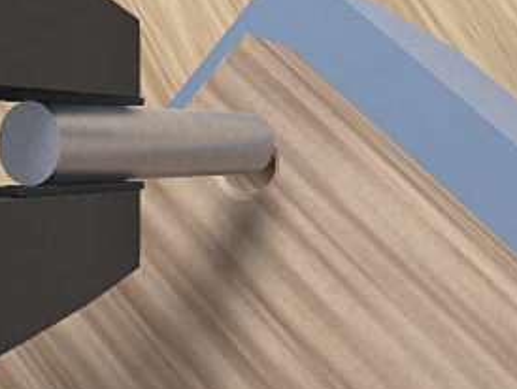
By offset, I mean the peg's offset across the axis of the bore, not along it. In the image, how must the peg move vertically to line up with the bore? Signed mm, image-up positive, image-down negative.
-2.6 mm
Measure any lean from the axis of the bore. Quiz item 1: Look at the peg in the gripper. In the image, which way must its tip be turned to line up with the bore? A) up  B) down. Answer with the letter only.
B
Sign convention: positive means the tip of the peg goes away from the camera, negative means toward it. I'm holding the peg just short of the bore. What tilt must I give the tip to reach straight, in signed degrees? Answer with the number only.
4
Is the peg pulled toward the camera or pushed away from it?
pulled
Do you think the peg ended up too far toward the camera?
Yes
